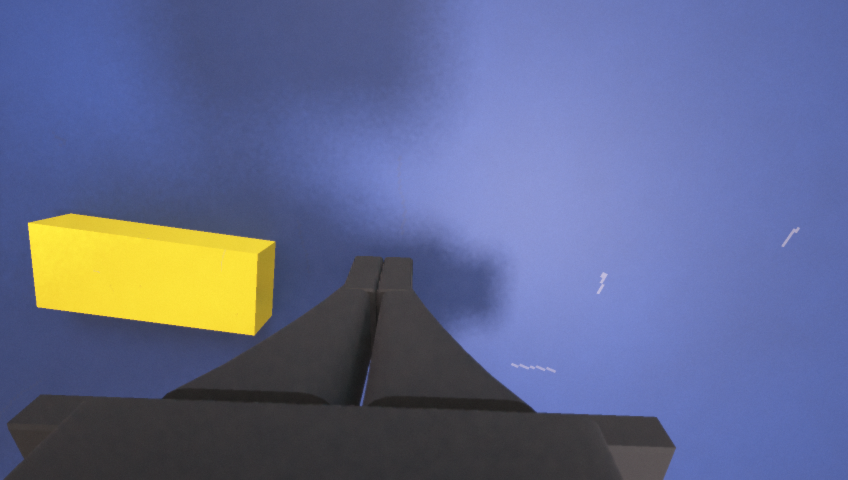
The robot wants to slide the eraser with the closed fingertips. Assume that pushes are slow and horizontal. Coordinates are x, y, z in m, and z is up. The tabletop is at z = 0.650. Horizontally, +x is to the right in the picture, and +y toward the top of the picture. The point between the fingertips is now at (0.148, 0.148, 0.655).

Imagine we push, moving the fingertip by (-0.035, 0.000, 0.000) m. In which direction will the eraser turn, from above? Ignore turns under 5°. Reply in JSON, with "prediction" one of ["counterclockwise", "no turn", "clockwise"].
{"prediction": "no turn"}
